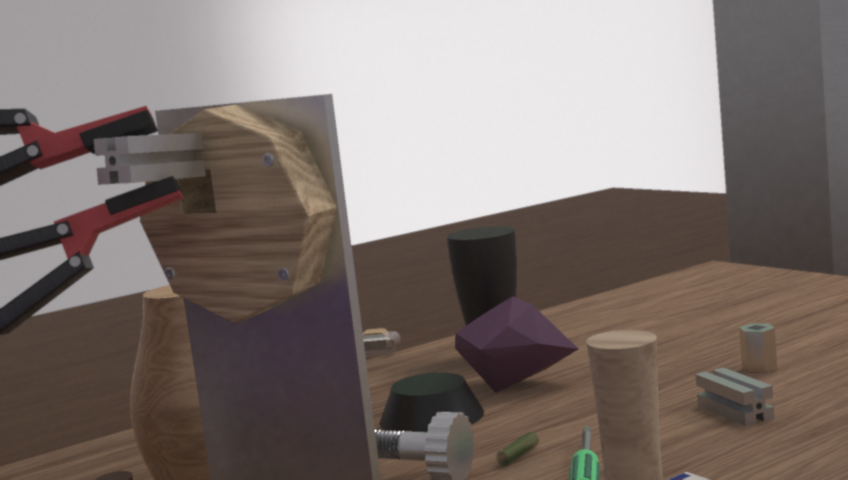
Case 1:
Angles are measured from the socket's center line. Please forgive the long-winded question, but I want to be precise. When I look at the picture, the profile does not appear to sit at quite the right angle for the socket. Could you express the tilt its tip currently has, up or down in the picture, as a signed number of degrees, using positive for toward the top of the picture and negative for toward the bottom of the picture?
-5°
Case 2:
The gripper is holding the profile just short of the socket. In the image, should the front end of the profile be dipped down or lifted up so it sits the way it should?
up
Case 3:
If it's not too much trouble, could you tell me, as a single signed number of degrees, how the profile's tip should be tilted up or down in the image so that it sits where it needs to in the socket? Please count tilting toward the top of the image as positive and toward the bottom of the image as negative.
+5°
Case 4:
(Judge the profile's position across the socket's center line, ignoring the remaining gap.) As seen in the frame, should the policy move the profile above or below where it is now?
Below
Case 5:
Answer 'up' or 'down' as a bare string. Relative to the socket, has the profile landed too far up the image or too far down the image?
up
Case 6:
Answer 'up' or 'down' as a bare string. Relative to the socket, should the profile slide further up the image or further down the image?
down
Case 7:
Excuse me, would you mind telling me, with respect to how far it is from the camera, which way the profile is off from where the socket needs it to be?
Too near the camera
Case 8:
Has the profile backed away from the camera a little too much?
No
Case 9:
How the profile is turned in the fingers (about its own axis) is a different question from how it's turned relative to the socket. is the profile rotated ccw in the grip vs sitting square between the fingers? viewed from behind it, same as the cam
no
